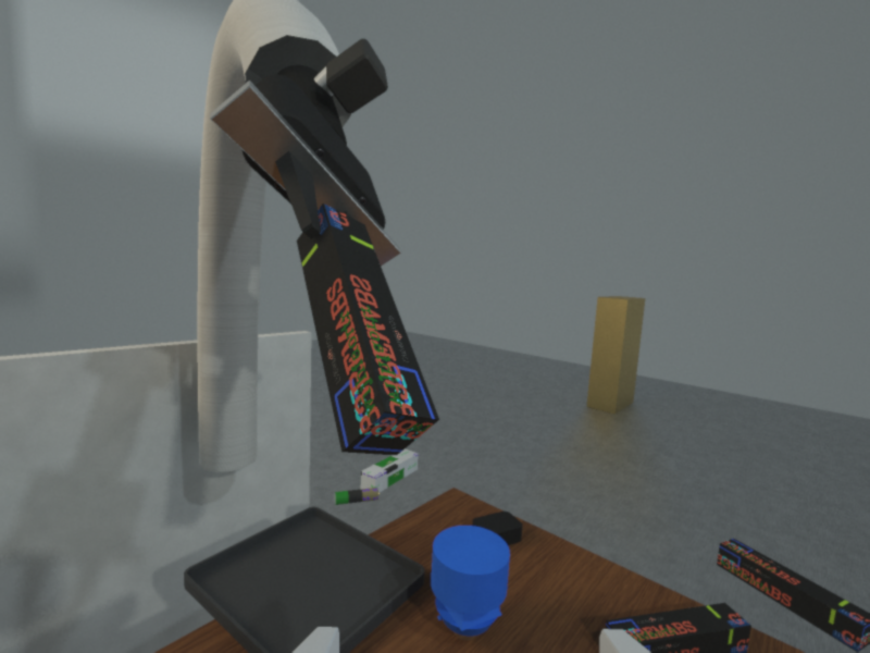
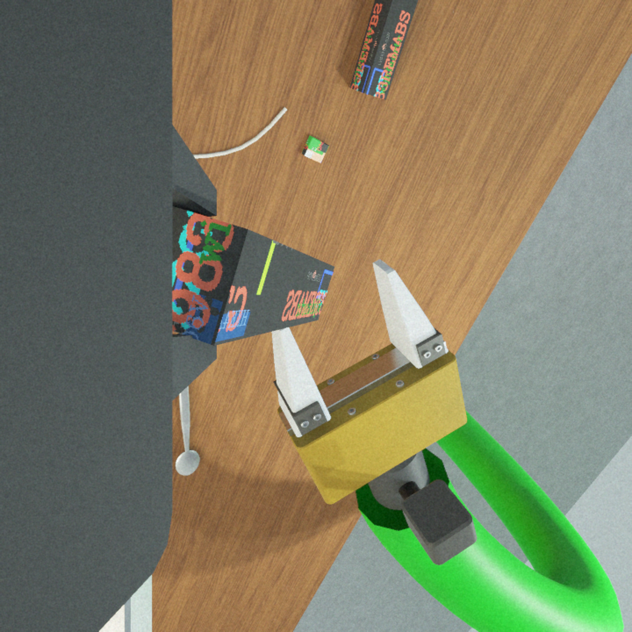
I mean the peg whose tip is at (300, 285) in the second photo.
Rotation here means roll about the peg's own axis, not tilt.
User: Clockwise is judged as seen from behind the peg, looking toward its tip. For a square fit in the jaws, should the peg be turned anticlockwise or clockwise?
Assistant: Anticlockwise
